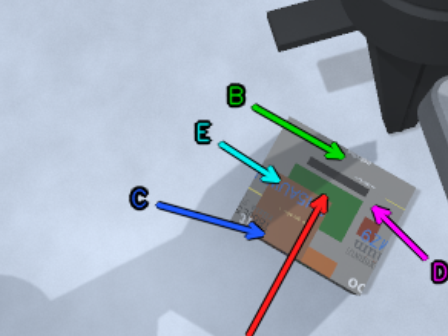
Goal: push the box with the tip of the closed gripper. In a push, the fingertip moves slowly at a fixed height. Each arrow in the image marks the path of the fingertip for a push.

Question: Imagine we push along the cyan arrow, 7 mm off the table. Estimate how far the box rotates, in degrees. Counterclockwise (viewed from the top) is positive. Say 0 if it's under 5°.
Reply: 0
